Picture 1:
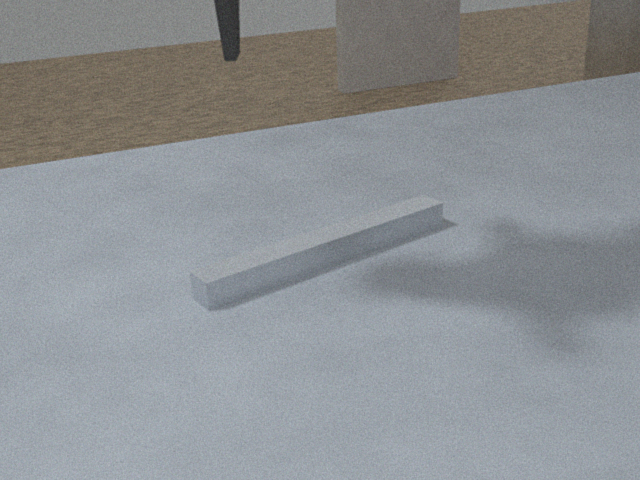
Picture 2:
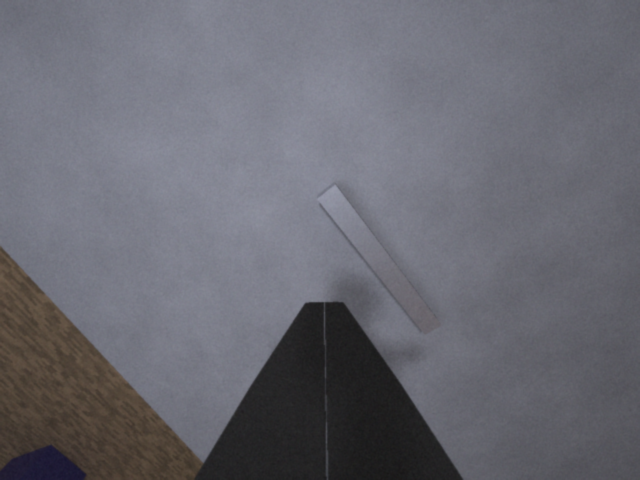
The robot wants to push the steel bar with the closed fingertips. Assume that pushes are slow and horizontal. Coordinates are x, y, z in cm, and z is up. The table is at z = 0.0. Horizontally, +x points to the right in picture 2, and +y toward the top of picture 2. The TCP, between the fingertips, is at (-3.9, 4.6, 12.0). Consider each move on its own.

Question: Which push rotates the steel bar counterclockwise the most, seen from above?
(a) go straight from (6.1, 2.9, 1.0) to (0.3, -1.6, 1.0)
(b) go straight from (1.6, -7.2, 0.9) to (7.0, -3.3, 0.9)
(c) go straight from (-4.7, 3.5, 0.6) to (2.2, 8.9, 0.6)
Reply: (b)

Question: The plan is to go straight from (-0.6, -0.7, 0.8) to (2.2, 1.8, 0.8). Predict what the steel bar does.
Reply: It slides, and turns counterclockwise by about 20° (seen from above).

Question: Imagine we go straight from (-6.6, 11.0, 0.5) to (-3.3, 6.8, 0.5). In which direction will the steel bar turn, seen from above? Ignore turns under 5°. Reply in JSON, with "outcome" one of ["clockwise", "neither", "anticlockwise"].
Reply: {"outcome": "neither"}

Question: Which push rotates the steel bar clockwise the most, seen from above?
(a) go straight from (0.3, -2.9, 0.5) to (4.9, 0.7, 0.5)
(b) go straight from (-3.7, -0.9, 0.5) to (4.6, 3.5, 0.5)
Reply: (b)

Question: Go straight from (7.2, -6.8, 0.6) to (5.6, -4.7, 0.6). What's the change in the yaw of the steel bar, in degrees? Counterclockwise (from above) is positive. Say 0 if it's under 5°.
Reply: 0

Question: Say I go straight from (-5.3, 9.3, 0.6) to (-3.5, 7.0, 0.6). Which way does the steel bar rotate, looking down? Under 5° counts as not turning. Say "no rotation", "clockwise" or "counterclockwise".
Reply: no rotation

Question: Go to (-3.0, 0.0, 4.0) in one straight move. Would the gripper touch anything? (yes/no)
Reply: no

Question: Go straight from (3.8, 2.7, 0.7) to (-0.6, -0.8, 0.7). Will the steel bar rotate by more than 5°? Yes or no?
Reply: Yes

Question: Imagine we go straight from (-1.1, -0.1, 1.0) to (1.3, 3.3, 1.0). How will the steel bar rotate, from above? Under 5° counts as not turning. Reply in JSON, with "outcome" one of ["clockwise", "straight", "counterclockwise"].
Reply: {"outcome": "clockwise"}
